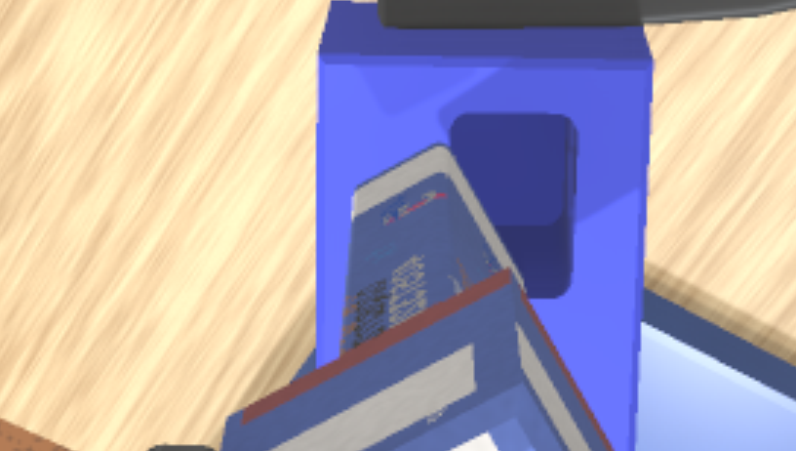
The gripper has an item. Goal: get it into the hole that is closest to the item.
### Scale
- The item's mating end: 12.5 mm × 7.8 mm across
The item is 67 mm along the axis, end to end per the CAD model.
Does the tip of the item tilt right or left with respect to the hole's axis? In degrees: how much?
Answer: left, 1°
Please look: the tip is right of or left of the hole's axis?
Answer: left
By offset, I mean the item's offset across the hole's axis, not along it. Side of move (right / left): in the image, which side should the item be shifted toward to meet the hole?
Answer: Right
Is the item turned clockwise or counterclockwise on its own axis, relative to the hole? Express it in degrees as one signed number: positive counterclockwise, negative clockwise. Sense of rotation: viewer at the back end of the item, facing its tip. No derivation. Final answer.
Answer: +30
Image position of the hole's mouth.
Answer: (511, 206)
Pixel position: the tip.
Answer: (438, 237)
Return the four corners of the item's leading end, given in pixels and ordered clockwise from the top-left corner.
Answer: (349, 189), (443, 137), (527, 285), (433, 334)
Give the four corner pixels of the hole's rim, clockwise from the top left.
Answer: (449, 111), (578, 114), (571, 299), (445, 297)
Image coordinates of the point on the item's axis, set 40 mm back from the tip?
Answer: (444, 427)
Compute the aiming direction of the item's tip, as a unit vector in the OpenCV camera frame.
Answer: [0.01, -0.34, 0.94]
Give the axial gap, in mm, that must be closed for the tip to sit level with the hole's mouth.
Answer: 7 mm
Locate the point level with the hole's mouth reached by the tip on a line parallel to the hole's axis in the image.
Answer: (439, 211)
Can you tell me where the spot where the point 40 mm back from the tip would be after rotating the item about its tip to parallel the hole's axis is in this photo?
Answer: (431, 426)
